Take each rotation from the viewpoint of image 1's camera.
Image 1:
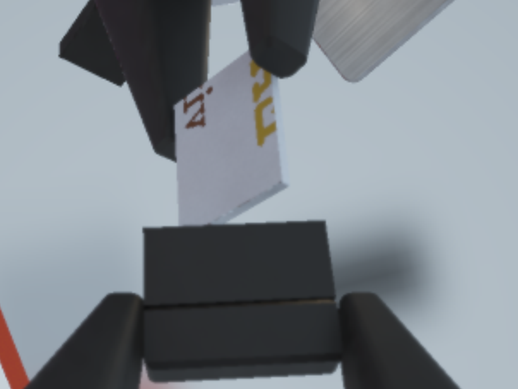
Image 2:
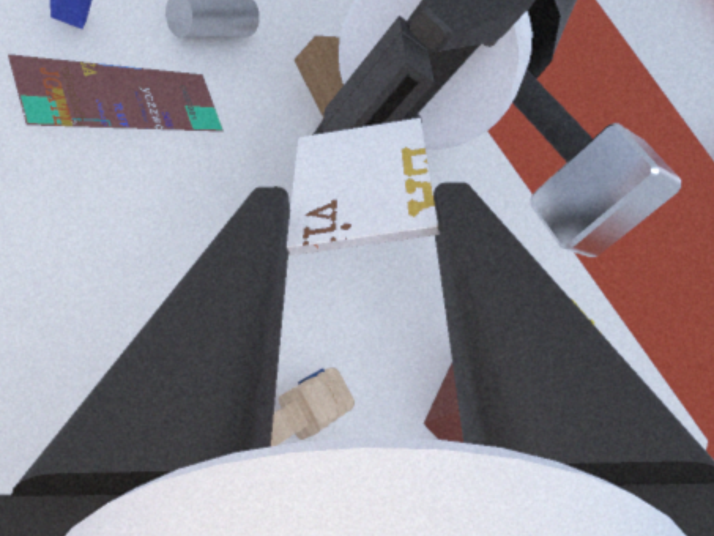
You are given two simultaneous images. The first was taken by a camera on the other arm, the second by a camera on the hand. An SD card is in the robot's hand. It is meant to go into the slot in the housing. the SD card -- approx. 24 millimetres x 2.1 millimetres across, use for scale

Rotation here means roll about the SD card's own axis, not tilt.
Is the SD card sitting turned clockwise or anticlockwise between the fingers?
clockwise
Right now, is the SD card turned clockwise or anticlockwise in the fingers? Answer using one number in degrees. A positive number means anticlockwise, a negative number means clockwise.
-9
